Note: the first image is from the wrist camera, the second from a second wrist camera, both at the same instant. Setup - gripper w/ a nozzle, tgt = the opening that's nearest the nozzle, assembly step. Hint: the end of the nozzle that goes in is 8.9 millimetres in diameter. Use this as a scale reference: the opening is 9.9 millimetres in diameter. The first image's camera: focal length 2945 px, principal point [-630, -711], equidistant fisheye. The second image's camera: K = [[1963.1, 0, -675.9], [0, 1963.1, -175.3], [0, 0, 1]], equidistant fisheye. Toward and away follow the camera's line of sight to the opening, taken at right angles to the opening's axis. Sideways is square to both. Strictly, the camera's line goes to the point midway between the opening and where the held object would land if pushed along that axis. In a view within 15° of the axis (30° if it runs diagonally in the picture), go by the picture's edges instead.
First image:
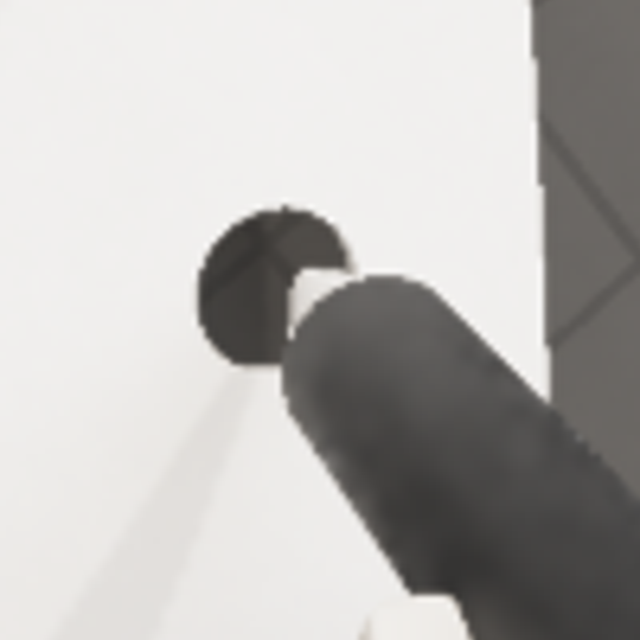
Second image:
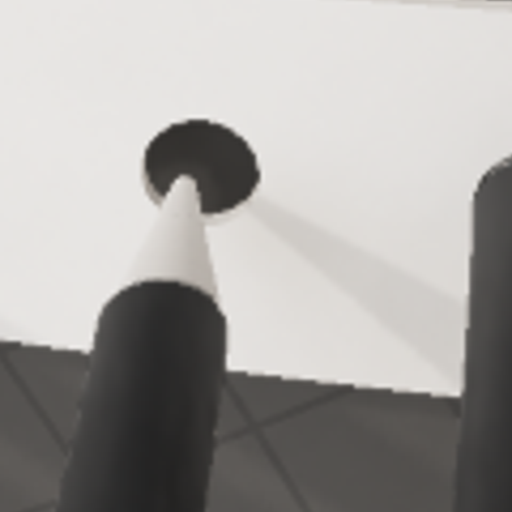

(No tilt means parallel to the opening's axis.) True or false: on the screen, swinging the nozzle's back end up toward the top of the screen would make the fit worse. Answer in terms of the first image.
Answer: False

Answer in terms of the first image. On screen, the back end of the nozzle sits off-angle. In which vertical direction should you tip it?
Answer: Up

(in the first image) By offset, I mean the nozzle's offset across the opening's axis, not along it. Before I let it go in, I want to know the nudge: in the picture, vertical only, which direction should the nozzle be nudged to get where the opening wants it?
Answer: Down

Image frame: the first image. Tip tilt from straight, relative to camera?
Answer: 3° away from the camera.

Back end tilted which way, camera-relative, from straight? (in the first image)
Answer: Toward the camera.

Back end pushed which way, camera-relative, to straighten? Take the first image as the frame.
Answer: Away from the camera.
